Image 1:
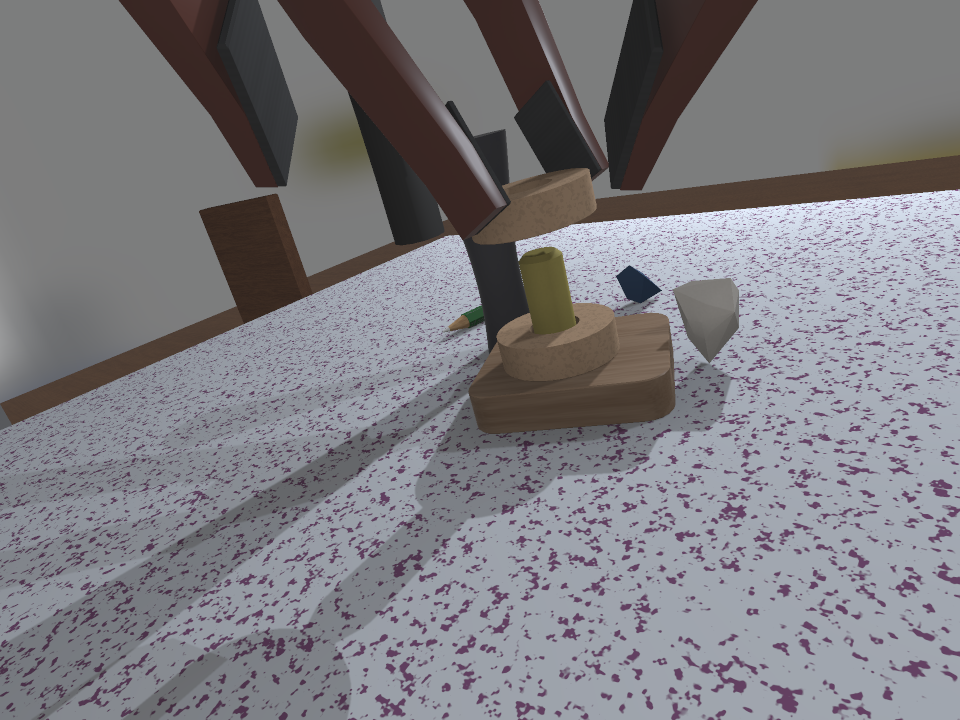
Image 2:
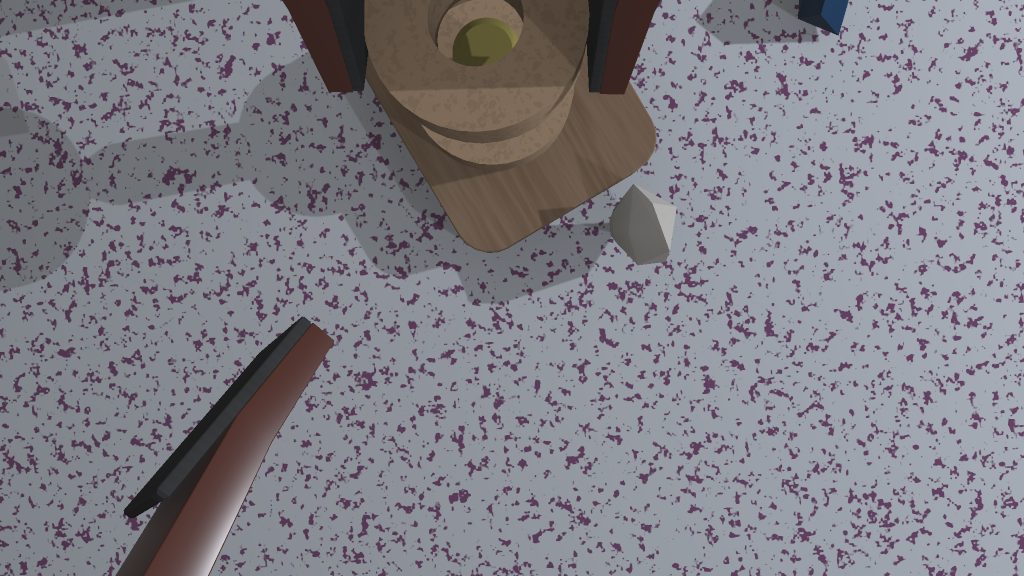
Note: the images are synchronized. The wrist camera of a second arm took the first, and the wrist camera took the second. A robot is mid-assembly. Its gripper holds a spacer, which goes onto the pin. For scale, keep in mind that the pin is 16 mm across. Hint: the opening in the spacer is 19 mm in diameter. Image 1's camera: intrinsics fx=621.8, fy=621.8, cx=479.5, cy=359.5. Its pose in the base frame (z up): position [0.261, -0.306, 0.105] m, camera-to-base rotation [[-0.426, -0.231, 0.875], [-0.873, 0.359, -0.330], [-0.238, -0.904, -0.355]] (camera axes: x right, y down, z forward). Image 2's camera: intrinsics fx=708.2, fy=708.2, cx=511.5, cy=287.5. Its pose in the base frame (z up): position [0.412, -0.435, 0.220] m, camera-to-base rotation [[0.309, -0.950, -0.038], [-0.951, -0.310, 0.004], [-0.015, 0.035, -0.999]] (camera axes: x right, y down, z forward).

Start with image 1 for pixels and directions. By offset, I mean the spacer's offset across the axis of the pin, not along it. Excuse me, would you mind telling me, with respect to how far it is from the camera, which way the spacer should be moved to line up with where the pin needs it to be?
Farther from the camera

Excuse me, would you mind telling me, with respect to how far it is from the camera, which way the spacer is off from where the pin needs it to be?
Too near the camera

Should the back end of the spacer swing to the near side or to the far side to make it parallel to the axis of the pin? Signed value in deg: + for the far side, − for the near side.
+1.0

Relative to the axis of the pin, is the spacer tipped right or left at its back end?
left

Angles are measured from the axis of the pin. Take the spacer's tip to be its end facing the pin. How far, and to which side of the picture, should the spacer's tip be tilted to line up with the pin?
1.8° to the left
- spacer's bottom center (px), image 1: (533, 223)
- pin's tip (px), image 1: (539, 251)
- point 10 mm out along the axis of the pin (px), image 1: (533, 224)
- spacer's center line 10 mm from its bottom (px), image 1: (527, 195)
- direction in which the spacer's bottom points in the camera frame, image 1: [0.27, 0.89, 0.37]
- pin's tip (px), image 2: (486, 49)
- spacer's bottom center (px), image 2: (481, 39)
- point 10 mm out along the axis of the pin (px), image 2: (483, 35)
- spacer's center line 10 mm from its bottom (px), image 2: (476, 22)
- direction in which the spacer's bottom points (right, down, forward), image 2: [0.05, -0.02, 1.00]
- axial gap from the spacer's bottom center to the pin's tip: 10 mm
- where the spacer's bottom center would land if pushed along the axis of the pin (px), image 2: (484, 53)
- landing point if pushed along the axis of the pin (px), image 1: (539, 252)

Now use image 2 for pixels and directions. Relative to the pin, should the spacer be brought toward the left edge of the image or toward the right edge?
It should be brought toward the right edge.

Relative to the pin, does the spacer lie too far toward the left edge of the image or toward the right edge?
It lies too far toward the left edge.

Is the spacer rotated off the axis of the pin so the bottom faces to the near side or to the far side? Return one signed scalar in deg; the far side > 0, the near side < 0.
-1.0

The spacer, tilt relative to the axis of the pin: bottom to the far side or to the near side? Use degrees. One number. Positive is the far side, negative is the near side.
-1.0

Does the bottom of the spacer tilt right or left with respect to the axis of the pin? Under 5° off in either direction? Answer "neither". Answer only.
neither
